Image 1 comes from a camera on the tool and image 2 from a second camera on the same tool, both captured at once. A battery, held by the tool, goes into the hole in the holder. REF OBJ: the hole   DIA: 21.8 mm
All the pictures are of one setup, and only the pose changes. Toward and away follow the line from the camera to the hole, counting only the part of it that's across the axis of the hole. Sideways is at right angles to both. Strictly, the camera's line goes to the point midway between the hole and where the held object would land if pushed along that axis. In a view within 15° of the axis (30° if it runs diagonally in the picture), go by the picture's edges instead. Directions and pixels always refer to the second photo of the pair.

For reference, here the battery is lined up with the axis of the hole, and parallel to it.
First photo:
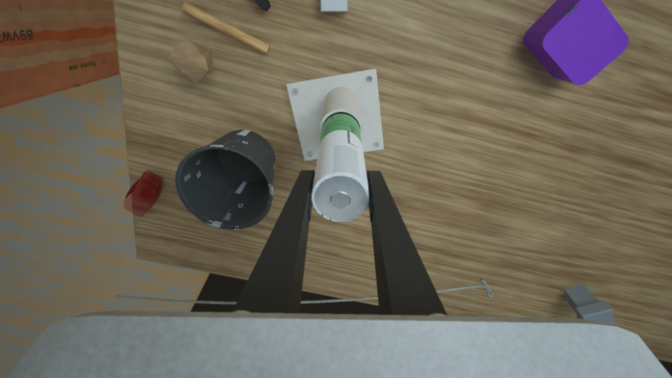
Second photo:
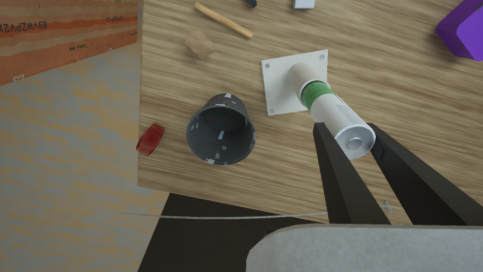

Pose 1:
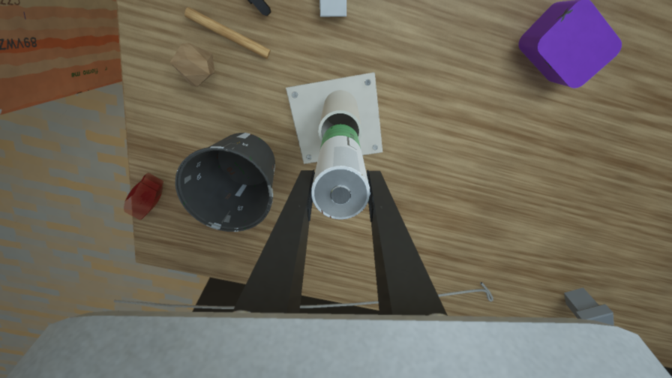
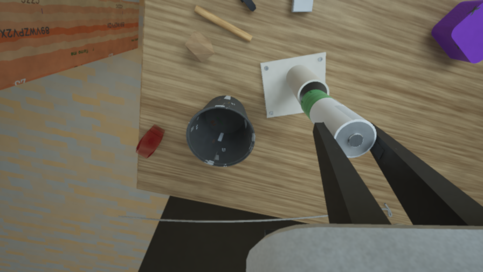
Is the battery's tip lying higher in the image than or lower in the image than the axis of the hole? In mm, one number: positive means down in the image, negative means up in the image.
4.9
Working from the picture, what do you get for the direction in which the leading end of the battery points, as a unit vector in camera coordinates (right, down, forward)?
[0.01, -0.40, 0.92]
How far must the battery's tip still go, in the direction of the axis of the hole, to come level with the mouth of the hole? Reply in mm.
3.9 mm

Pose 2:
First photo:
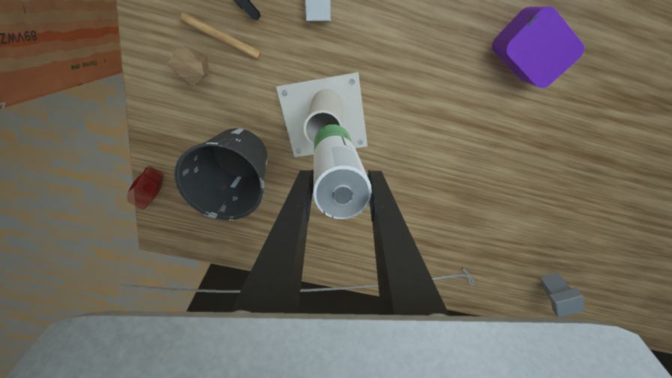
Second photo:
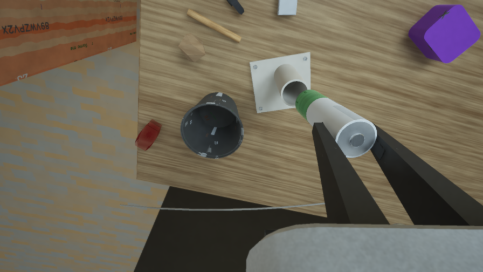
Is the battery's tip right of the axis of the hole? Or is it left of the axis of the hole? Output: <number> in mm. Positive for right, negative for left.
5.1
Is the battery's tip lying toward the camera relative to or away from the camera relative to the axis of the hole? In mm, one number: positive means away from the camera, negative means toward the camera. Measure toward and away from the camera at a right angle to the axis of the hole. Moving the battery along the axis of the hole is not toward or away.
3.7
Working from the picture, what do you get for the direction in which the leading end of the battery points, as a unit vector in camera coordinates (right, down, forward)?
[-0.06, -0.40, 0.91]
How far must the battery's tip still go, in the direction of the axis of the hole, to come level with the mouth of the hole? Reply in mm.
21.2 mm
